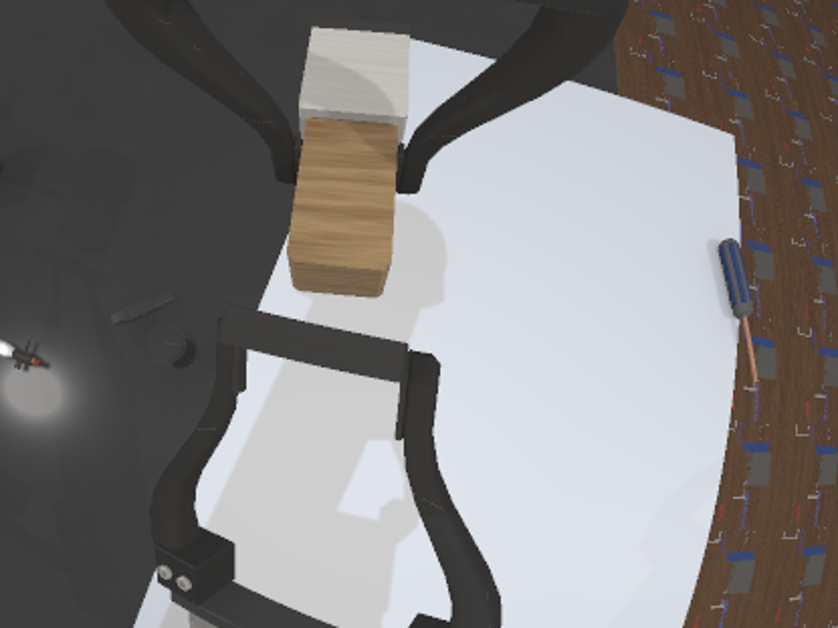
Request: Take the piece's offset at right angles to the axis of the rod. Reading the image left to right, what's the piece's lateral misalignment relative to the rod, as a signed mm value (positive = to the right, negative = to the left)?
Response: -2.5 mm

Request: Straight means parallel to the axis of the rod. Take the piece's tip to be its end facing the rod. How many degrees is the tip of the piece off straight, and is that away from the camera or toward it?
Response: 12°, toward the camera

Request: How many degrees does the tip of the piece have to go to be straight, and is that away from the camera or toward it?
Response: 12°, away from the camera

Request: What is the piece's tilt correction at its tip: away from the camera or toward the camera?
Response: The tip needs 12° away from the camera.

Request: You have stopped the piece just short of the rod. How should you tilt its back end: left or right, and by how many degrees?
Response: Right, 7°
